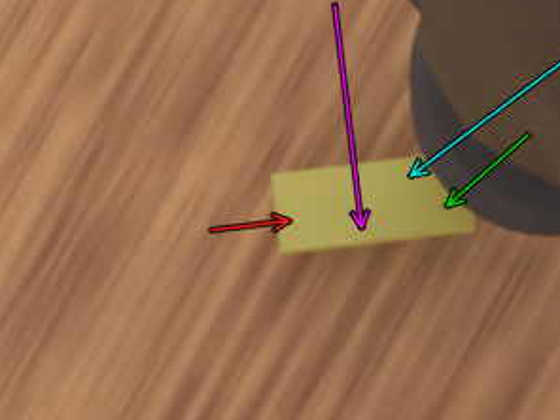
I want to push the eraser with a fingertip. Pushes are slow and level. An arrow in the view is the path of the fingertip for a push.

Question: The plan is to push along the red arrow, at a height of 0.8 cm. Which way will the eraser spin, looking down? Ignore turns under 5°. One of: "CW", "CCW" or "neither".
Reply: neither
